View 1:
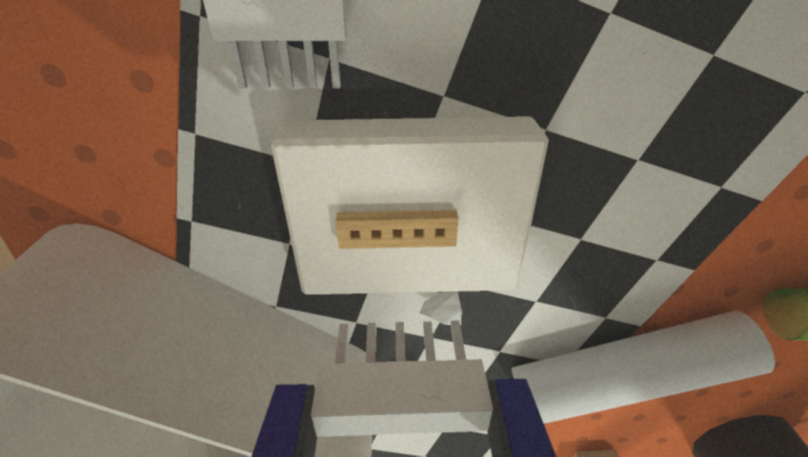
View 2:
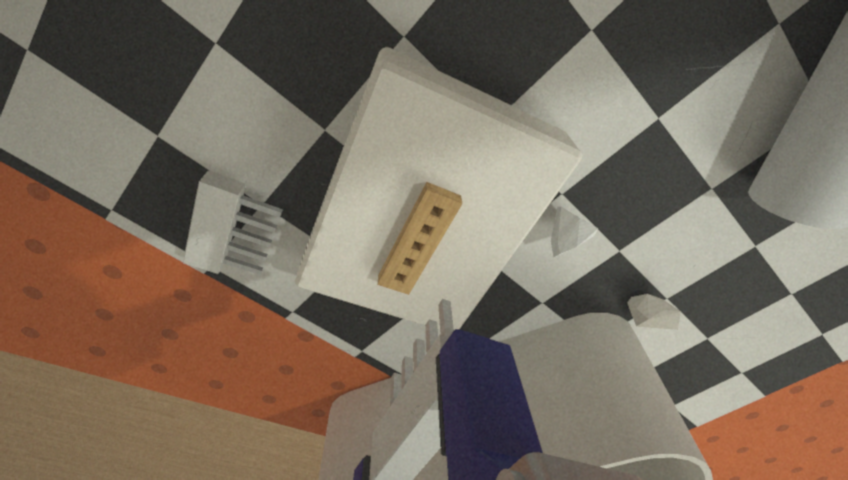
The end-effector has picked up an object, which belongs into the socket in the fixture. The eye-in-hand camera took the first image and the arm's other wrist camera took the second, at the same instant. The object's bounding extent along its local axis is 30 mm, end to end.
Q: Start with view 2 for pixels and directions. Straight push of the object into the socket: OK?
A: Yes. It's lined up and straight, so guide it straight in.
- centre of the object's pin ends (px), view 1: (399,324)
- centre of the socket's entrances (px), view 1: (397,234)
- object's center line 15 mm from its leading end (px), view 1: (400,369)
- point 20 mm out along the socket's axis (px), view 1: (398,269)
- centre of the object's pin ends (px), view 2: (418,342)
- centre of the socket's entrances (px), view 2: (417,246)
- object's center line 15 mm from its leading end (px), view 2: (419,388)
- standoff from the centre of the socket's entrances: 44 mm
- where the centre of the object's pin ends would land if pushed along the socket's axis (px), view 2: (417,246)
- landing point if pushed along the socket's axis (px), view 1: (398,233)
